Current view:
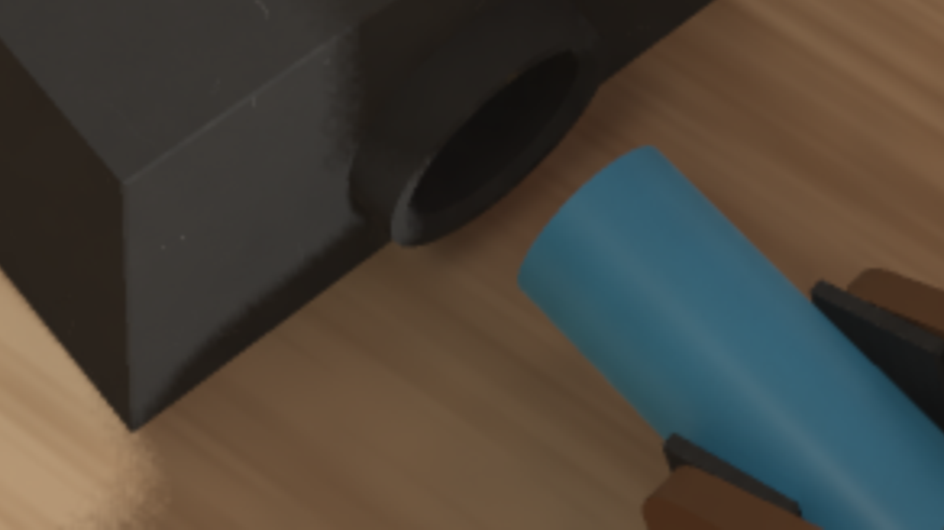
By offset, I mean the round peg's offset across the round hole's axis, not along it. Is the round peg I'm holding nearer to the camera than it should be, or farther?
It's farther than it should be.

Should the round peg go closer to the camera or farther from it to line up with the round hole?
Closer

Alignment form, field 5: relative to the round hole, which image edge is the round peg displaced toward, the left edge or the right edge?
Right edge

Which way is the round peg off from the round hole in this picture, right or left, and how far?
Right, 1.1 mm

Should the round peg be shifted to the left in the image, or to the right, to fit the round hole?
It should be shifted to the left.
